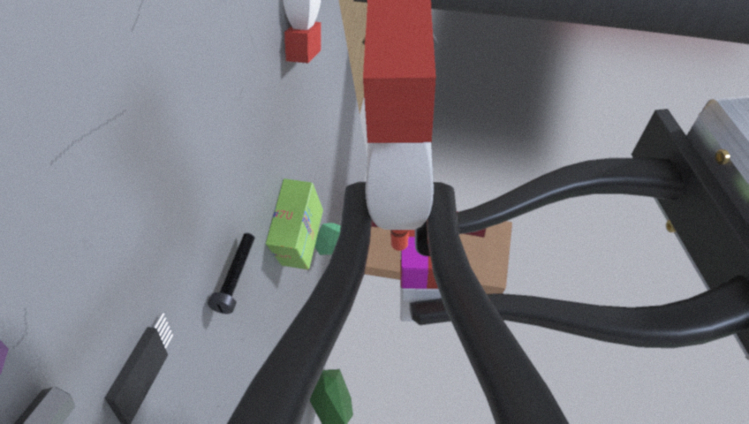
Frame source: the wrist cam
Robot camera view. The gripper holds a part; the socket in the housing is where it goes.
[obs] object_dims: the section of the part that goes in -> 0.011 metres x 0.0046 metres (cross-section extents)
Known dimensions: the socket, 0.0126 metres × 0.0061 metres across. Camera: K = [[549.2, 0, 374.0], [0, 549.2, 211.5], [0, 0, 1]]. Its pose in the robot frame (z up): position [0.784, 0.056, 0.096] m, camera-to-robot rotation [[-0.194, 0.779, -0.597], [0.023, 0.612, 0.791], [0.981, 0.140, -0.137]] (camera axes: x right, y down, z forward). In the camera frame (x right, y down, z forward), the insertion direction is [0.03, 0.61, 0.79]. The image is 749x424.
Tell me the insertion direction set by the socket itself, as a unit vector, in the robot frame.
[0.00, 1.00, 0.01]
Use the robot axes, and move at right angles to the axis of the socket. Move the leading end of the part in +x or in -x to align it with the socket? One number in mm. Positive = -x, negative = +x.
8
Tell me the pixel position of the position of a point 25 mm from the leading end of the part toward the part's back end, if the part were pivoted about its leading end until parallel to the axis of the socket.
(399, 172)
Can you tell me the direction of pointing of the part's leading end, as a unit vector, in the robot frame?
[0.00, 1.00, 0.01]
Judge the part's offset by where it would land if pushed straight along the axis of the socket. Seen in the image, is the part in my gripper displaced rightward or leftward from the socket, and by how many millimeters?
Leftward, 8 mm
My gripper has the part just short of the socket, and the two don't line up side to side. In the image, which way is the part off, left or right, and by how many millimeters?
Left, 8 mm
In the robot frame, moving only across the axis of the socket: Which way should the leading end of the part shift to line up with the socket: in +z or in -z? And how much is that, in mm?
7 mm +z
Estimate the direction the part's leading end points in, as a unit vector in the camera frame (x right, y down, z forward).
[0.04, 0.61, 0.79]
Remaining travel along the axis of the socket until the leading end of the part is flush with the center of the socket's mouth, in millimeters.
11 mm
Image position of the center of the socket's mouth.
(427, 237)
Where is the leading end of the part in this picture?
(399, 234)
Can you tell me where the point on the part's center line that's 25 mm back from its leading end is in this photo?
(399, 172)
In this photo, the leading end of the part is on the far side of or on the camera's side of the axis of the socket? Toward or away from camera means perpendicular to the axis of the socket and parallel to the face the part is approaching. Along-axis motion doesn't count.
Camera's side
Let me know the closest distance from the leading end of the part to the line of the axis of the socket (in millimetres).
11
